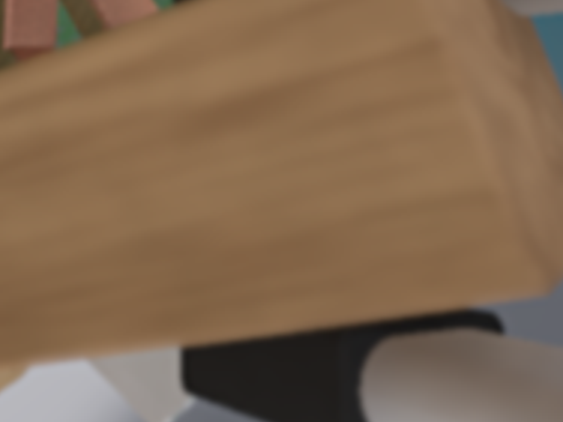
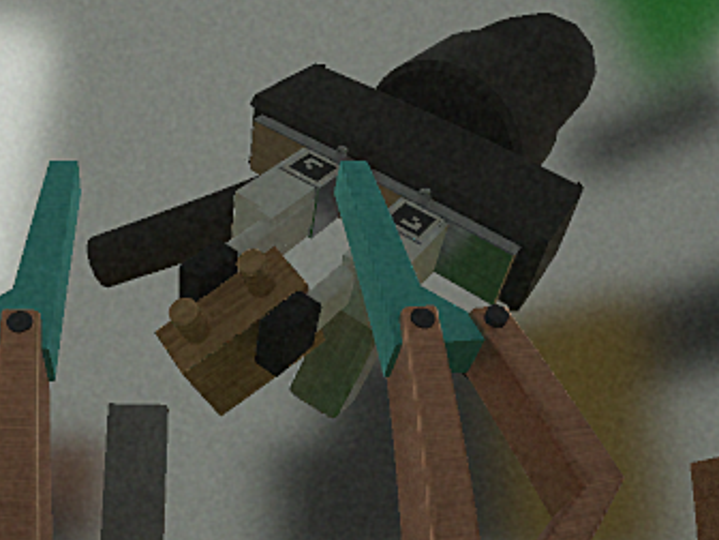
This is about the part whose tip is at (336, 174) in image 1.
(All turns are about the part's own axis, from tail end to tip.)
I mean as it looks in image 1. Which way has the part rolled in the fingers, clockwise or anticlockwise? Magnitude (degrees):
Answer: anticlockwise, 16°
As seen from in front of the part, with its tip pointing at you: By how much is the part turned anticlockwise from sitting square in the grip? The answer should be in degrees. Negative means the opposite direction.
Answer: -16
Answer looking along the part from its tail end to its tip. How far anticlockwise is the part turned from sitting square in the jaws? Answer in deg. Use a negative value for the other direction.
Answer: 16
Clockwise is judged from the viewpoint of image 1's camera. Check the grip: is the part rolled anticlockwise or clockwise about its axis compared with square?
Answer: anticlockwise
